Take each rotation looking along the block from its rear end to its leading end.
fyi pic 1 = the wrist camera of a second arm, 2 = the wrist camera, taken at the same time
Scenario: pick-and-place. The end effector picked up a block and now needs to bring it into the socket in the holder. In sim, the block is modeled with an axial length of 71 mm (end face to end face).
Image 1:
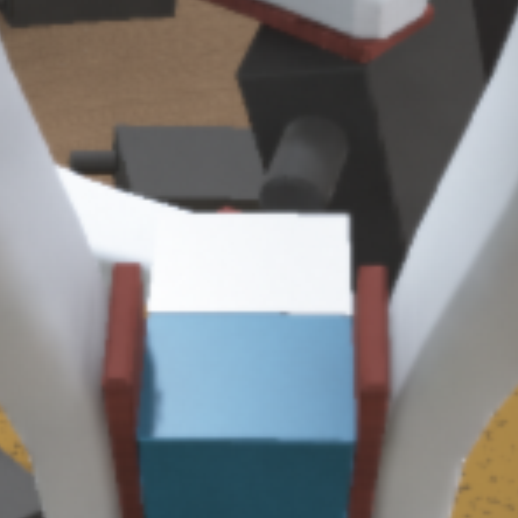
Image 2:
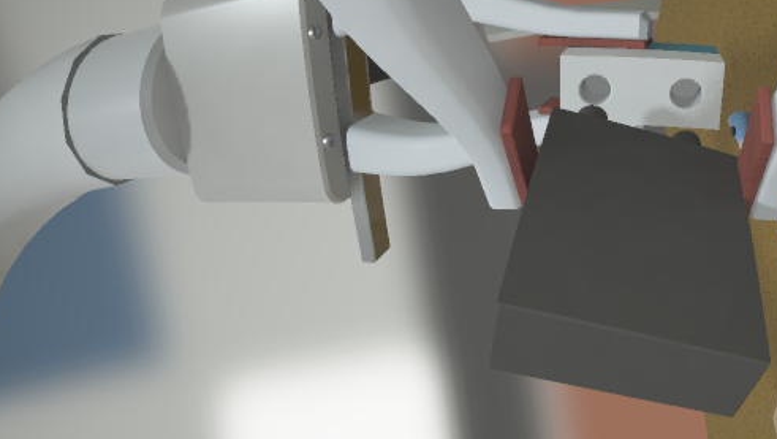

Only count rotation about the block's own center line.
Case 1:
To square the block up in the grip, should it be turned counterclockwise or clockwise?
Counterclockwise
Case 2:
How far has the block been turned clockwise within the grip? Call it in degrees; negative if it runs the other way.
15
